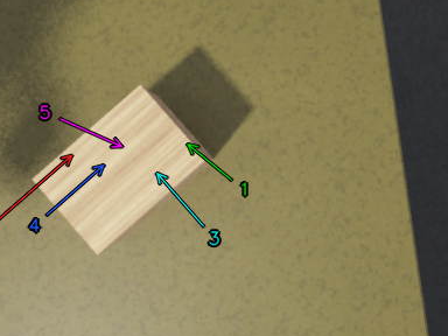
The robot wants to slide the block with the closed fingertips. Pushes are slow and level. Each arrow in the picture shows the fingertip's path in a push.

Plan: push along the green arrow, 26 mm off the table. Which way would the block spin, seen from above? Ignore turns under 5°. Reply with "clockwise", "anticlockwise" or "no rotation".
anticlockwise
